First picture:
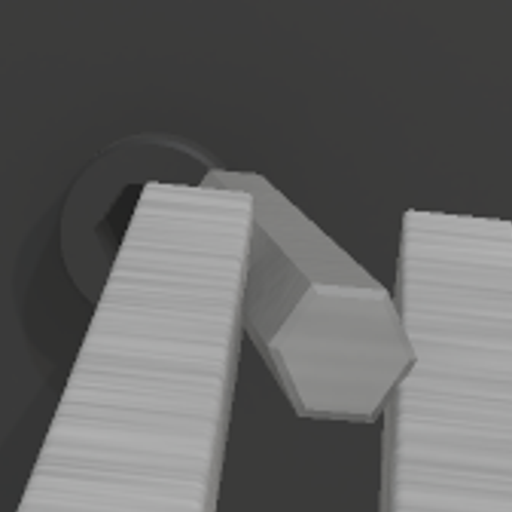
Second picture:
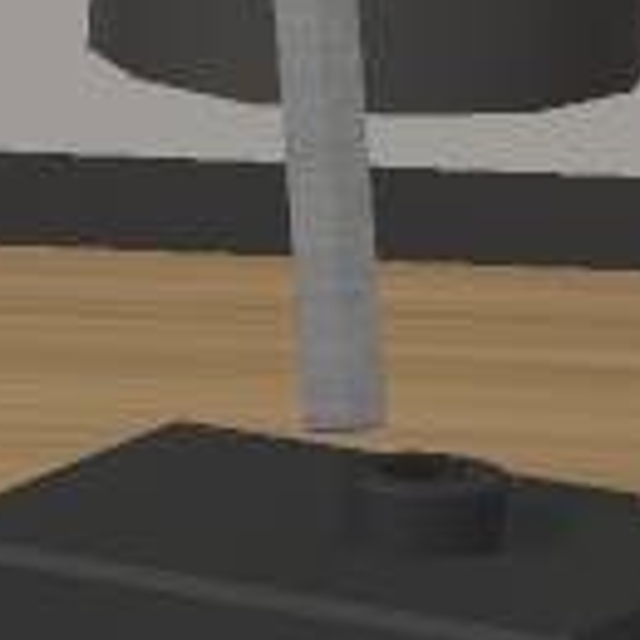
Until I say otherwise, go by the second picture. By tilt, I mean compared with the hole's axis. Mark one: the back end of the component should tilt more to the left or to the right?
right

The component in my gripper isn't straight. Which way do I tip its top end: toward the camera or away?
Toward the camera.

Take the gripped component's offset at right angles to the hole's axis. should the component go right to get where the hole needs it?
yes

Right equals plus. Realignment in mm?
6.0 mm
